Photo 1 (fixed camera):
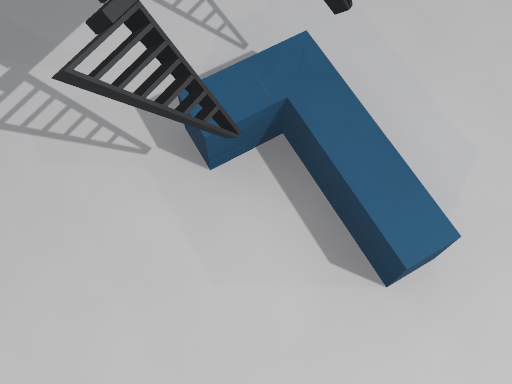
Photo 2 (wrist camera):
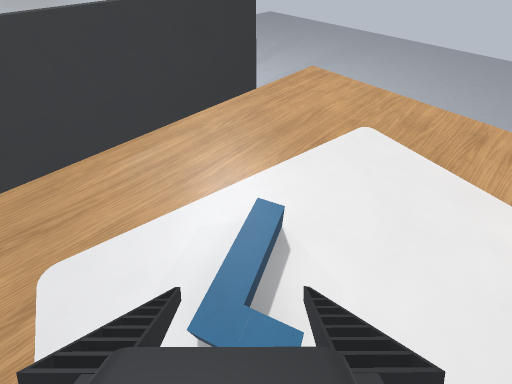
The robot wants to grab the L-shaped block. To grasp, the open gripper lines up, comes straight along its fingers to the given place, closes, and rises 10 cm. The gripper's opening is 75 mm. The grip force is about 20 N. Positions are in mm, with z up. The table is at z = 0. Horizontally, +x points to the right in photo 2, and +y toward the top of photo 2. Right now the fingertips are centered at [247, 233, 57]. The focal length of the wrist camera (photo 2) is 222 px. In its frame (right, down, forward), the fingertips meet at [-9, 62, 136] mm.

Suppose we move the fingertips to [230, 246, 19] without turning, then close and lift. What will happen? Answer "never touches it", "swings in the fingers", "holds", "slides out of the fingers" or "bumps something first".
bumps something first

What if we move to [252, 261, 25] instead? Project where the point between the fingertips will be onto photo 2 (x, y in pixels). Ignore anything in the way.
[251, 269]

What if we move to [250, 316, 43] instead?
[249, 201]

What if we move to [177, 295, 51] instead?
[160, 215]

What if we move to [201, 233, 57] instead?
[166, 293]
